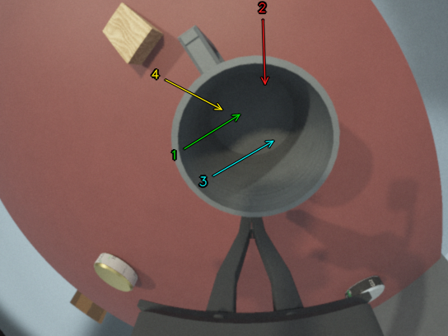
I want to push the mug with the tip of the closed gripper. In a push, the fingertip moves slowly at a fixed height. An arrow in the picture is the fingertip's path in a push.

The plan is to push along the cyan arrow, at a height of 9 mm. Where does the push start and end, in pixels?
From (213, 175) to (273, 141)

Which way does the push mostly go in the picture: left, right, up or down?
right

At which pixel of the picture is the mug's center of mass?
(249, 116)

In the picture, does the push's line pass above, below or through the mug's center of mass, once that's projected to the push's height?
Below it

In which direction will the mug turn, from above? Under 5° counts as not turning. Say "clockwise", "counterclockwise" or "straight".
counterclockwise
